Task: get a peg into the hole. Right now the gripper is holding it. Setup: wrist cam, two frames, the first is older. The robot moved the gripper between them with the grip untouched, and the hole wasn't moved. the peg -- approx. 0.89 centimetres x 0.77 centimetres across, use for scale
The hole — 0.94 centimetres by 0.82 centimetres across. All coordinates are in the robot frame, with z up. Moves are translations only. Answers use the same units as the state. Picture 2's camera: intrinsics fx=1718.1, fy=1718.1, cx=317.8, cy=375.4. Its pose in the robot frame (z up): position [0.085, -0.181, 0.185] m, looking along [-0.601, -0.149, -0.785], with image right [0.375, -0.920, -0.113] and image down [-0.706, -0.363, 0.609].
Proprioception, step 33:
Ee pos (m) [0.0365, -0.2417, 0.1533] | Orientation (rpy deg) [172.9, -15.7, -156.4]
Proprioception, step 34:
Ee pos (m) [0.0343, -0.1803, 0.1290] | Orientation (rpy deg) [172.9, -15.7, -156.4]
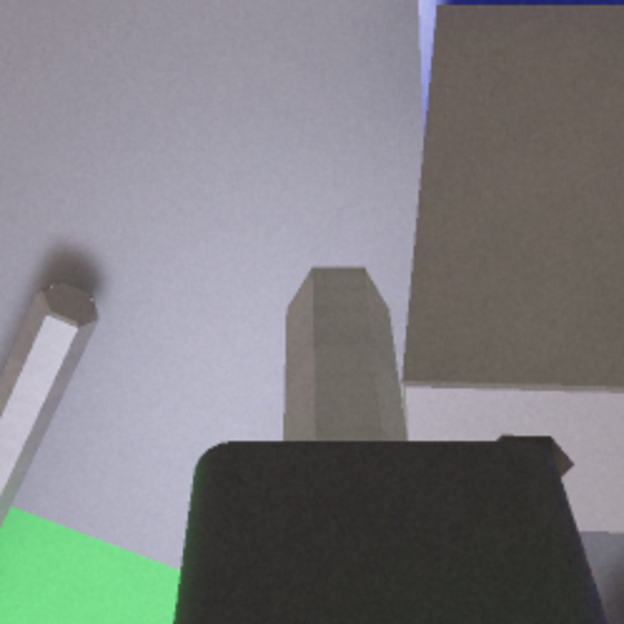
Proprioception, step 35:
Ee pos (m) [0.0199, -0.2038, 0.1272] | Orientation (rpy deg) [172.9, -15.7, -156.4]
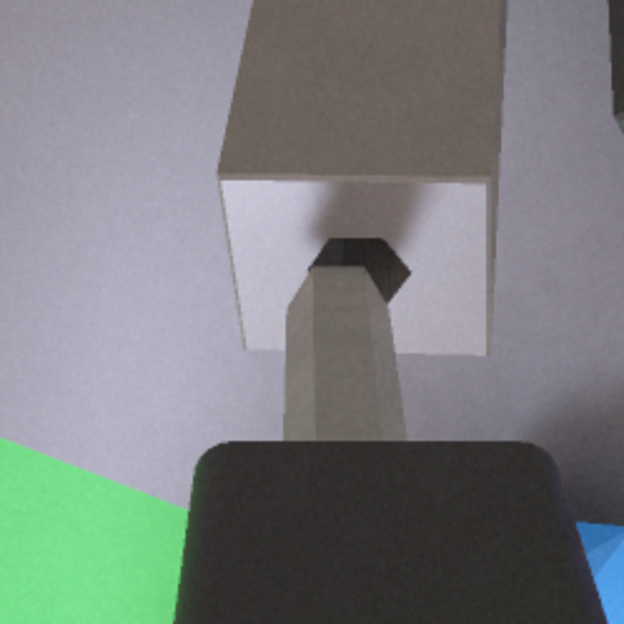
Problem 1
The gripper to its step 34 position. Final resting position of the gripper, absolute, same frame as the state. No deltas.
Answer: [0.0343, -0.1803, 0.1290]

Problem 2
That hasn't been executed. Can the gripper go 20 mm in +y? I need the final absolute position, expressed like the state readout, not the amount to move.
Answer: [0.0199, -0.1838, 0.1272]
